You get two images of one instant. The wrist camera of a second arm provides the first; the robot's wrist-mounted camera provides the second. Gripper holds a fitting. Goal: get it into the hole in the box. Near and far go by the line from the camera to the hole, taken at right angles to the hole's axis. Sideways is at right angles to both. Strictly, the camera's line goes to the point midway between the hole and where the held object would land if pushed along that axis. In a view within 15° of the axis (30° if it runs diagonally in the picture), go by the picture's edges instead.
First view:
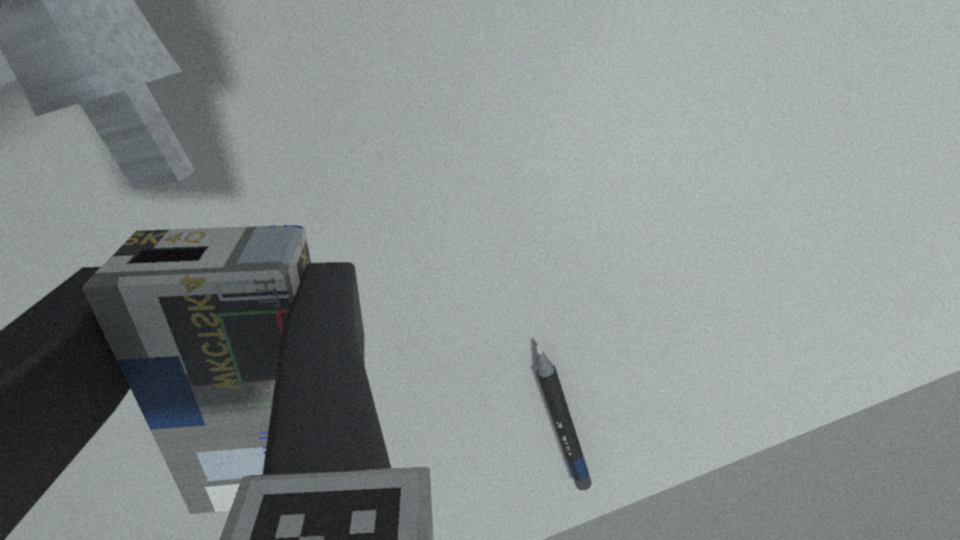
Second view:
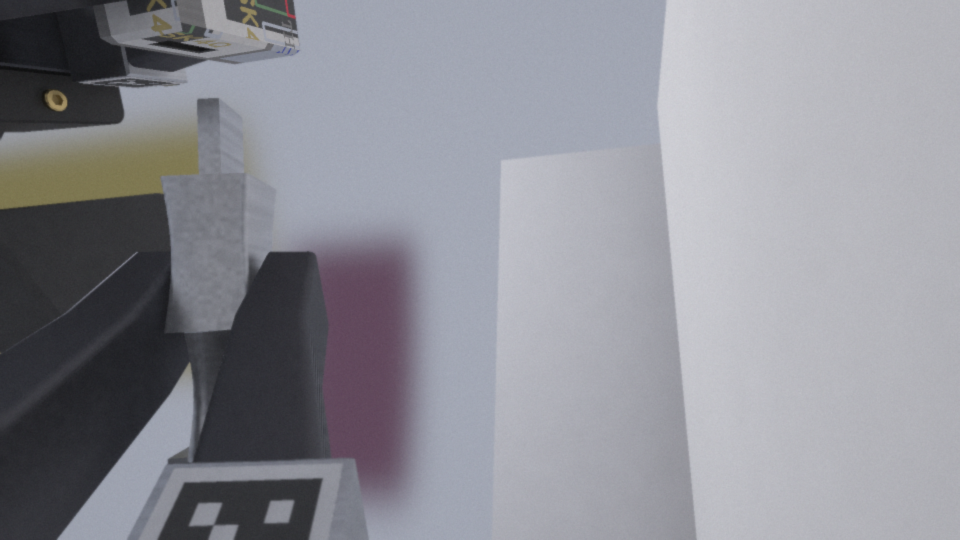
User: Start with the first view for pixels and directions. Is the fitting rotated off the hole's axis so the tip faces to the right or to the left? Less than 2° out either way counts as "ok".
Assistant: right

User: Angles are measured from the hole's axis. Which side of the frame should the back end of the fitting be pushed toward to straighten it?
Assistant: Right

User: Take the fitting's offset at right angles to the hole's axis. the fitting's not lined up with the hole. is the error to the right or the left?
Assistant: to the right

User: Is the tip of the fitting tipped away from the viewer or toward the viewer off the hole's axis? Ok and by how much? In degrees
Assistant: 10.9° toward

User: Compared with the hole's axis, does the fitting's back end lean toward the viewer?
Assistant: no

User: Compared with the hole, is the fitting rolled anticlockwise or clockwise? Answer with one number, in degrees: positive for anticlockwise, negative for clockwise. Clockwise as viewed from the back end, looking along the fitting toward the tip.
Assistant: -22.0

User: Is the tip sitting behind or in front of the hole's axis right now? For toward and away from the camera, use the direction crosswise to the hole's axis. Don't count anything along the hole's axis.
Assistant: behind
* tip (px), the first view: [165, 181]
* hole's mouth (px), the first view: [168, 254]
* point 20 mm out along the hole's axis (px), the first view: [120, 119]
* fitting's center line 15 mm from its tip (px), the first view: [101, 76]
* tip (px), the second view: [220, 107]
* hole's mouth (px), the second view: [184, 47]
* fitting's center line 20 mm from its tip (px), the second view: [224, 227]
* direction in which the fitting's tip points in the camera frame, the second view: [-0.06, -1.00, 0.05]
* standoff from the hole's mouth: 9.8 mm
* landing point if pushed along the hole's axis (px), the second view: [209, 44]
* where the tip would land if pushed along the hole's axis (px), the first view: [184, 240]

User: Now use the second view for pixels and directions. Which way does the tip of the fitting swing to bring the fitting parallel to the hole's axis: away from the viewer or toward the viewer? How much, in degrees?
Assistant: 14.0° toward

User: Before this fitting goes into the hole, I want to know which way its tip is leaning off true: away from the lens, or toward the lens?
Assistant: Away from the lens
